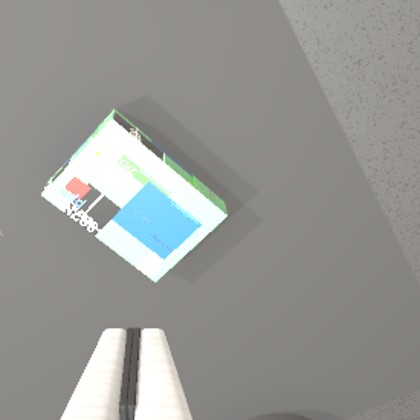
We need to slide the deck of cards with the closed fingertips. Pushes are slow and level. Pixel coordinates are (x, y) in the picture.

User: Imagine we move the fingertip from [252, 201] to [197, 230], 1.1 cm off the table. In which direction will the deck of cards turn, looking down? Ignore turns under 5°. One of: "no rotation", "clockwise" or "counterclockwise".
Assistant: clockwise

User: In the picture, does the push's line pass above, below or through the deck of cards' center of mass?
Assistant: Below it

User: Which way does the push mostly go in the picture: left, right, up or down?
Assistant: left
